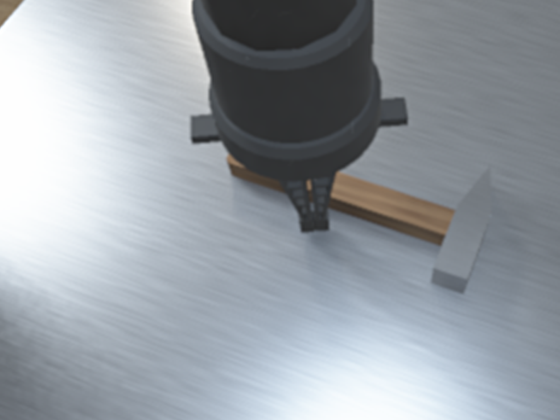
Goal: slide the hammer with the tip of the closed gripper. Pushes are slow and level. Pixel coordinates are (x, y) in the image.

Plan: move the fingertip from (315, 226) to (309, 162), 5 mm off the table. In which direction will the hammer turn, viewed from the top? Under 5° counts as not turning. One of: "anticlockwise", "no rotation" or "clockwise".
clockwise
